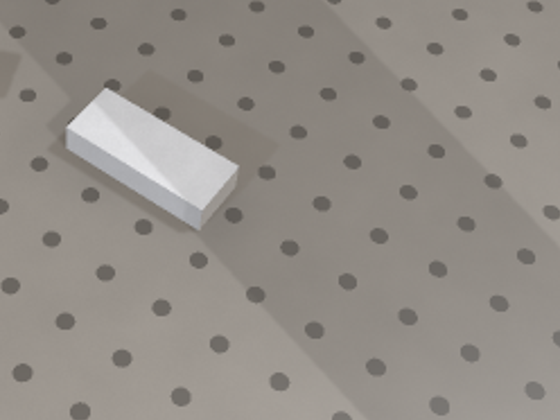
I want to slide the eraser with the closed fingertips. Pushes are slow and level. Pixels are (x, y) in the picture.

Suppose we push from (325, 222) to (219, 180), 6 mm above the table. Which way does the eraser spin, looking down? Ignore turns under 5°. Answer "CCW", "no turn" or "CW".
no turn
